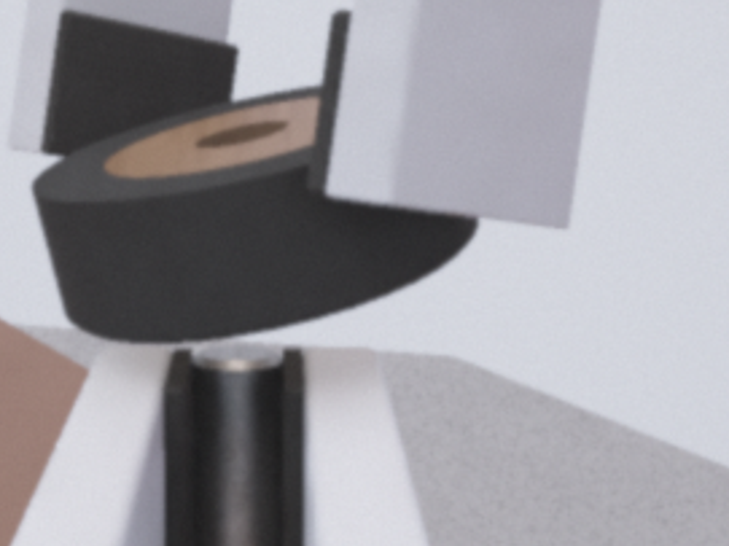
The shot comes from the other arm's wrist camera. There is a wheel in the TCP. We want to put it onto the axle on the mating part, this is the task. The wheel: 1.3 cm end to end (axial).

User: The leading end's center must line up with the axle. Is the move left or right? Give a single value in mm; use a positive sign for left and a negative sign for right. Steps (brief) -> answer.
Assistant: Leading end at (272, 266), axle at (237, 352)
Gap along the axis ≈ 8.3 mm
Pushed straight on, it lands at (272, 352)
Its miss has a component of 35.0 px right
Scale that way ≈ 10.45 px/mm
Offset = 35.0 / 10.45 = 3.3 mm
Answer: 3.3
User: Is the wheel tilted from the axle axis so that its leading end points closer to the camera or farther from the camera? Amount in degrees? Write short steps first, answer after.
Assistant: If it were straight, the wheel would be seen about 82° from end-on
It's seen about 74° from end-on
Its rear end leans 82 - 74 = 8° closer to the camera, so its leading end points farther from the camera
Answer: 8 degrees farther
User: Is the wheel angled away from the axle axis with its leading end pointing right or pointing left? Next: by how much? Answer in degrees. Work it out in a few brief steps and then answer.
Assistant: Leading end at (272, 266)
10 mm back along its center line: (249, 166)
If it were straight, that would be at (272, 162)
The difference has a component of 23.1 px left
At about 10.61 px/mm, that's 23.1 / 10.61 = 2.2 mm
Its rear end leans asin(2.2 / 10) = 13° that way, so its leading end points right
Answer: 13 degrees right
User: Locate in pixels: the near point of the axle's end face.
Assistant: (236, 360)
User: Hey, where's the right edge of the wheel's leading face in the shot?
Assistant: (478, 222)
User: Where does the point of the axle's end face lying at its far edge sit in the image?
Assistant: (237, 345)
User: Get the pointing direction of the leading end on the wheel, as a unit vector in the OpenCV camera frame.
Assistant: [0.22, 0.95, 0.22]
